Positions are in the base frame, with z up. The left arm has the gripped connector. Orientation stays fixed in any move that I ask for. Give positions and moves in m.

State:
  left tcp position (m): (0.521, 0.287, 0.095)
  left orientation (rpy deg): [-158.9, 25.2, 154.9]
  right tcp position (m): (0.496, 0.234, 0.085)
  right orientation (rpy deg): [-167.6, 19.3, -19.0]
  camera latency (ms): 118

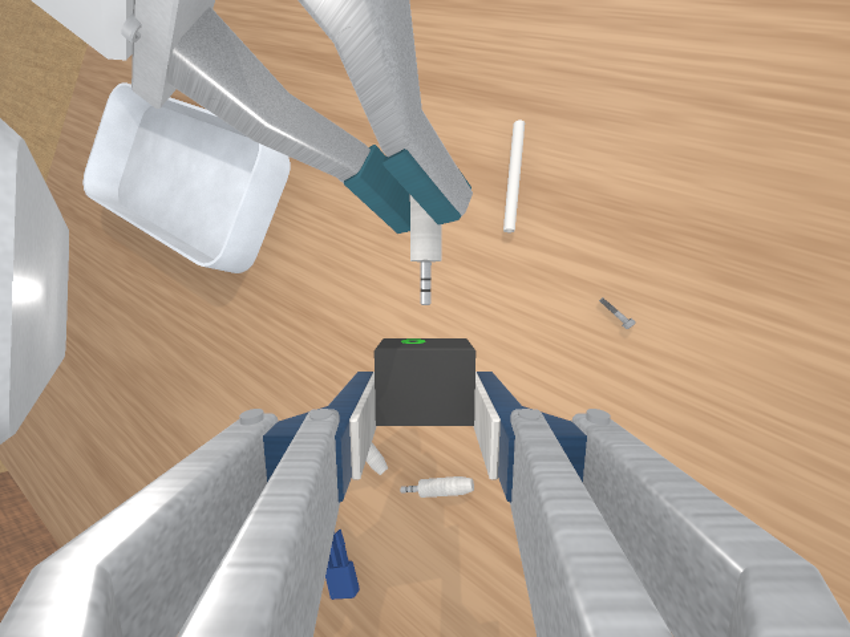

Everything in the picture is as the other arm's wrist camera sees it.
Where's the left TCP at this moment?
(0.521, 0.287, 0.095)
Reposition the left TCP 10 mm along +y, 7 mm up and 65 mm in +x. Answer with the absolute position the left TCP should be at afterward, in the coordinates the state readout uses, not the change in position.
(0.586, 0.297, 0.102)
